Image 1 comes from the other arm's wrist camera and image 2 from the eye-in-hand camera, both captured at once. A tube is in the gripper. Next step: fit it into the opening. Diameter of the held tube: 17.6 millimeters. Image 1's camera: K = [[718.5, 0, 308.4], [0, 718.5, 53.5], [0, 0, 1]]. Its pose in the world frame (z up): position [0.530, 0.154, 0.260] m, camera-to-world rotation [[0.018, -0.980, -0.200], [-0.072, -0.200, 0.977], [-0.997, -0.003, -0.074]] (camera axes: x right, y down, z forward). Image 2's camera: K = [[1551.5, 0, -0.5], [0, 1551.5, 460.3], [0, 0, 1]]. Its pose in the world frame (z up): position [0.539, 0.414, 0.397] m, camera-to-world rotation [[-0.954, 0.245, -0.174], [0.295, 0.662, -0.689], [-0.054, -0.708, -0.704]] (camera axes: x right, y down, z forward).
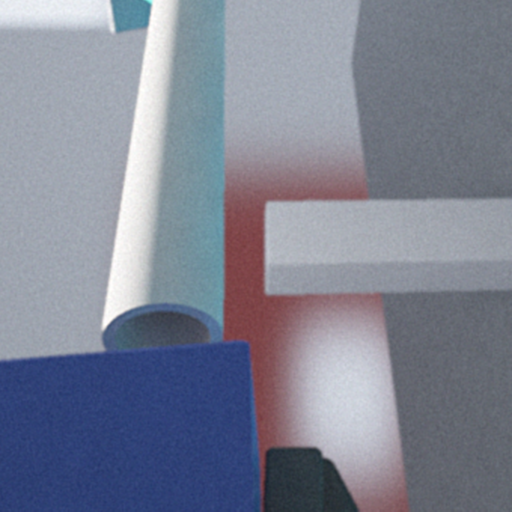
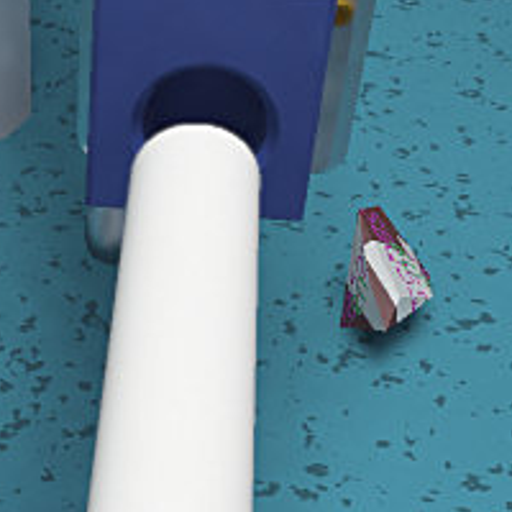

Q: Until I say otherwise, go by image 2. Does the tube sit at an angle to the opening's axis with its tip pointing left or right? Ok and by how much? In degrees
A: 0 degrees
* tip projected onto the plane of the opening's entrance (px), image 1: (157, 408)
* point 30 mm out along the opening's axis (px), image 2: (195, 254)
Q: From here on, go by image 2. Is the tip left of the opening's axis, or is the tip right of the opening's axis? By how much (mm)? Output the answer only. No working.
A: 0.8 mm left
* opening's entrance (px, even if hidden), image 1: (145, 412)
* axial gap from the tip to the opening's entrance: 10.4 mm
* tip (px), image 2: (194, 180)
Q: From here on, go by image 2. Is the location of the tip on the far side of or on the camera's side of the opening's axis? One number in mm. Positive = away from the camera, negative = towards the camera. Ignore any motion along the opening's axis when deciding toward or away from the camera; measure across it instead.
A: 1.7
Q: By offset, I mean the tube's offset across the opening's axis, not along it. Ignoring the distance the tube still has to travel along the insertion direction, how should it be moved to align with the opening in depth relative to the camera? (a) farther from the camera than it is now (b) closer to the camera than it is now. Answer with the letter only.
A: b
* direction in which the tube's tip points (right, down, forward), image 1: [0.09, 0.59, -0.80]
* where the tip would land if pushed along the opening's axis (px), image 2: (197, 140)
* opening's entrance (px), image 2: (204, 130)
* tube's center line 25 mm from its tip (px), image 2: (186, 290)
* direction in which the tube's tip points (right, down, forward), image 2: [0.13, -0.68, 0.72]
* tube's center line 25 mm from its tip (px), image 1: (173, 209)
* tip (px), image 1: (163, 338)
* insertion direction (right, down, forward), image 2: [0.13, -0.68, 0.72]
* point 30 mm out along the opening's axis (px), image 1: (161, 237)
